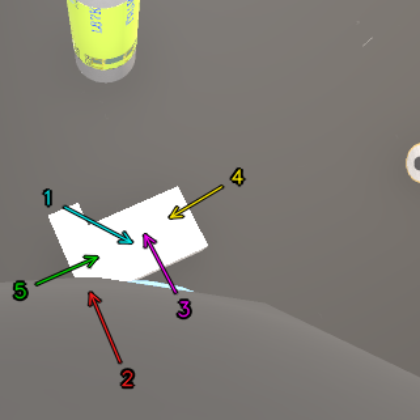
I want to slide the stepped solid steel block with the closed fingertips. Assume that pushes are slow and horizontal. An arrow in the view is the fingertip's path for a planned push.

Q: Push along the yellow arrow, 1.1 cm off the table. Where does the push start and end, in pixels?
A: From (221, 186) to (170, 217)

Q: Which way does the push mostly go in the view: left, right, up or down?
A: left

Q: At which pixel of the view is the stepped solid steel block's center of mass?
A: (115, 248)

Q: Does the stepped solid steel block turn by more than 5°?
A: No.
